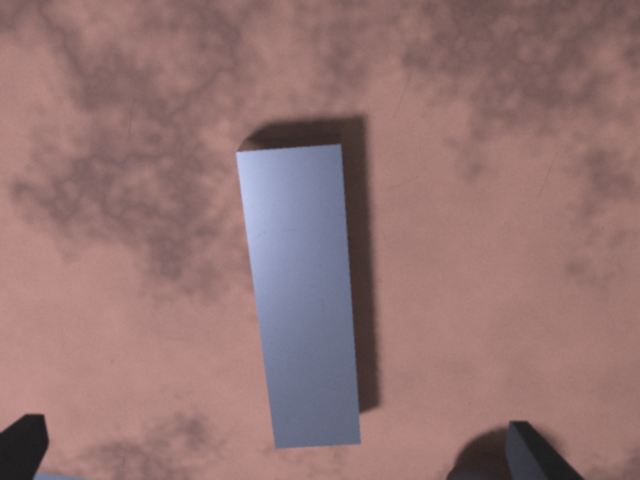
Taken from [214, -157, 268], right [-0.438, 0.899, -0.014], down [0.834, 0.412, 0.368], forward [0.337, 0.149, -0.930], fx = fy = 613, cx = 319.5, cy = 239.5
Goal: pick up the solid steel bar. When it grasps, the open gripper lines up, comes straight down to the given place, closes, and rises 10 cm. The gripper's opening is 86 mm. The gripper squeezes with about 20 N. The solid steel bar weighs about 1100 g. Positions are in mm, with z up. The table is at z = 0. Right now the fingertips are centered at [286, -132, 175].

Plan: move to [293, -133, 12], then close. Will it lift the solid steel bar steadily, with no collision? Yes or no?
No

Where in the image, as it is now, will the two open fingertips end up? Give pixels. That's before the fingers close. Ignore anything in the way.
[198, 196] and [395, 198]

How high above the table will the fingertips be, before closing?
12 mm

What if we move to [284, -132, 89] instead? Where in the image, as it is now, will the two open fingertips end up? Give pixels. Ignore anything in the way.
[164, 246] and [437, 249]

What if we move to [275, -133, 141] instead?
[120, 299] and [492, 303]

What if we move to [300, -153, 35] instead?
[135, 208] and [350, 210]
